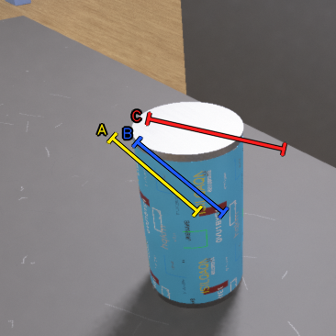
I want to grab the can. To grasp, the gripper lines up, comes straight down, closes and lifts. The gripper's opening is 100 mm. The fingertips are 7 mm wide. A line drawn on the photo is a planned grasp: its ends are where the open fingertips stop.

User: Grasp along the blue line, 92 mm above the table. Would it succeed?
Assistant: Yes
